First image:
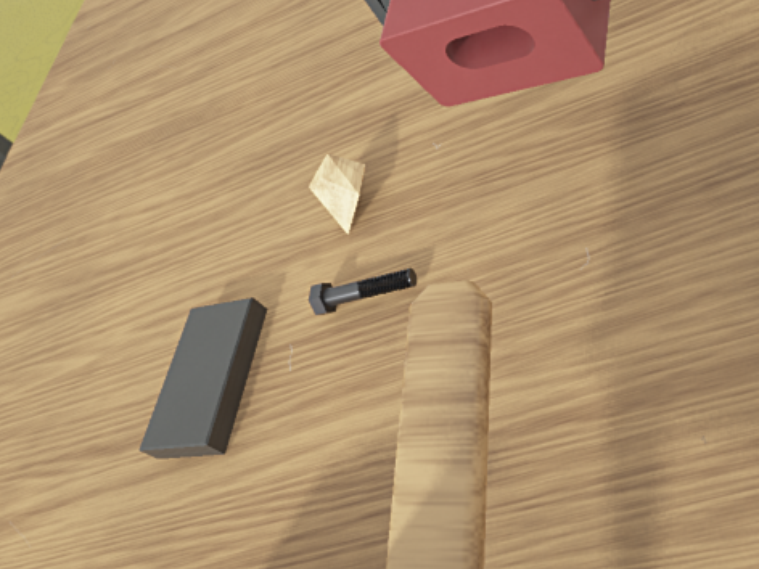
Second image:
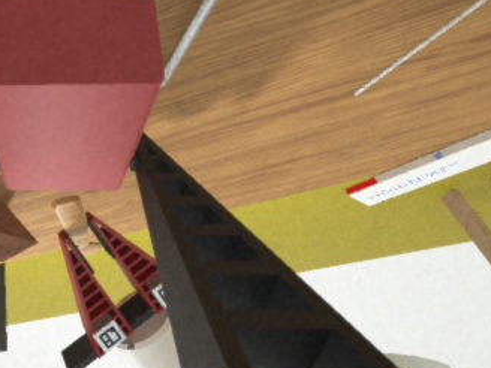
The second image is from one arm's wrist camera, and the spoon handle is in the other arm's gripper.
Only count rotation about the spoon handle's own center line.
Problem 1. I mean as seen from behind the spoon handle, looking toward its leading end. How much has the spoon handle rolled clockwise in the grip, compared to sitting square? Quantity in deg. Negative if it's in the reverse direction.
-23.2
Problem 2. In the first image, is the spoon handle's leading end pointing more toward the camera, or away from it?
Away
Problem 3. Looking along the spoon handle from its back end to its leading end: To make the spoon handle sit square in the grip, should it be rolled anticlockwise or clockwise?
Clockwise
